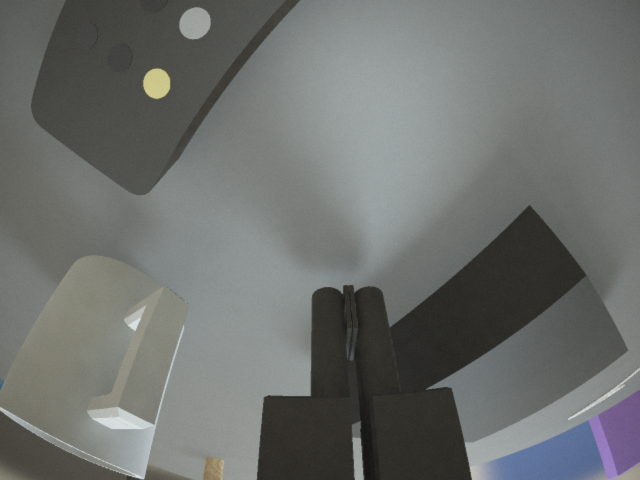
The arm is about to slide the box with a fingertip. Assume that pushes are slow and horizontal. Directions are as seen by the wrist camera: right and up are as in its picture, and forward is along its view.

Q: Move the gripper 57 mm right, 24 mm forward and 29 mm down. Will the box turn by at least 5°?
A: No

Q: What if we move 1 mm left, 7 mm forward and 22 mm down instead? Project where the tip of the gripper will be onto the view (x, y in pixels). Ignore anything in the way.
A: [341, 353]

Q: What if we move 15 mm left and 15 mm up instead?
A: [304, 260]

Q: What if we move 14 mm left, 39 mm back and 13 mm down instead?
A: [301, 384]
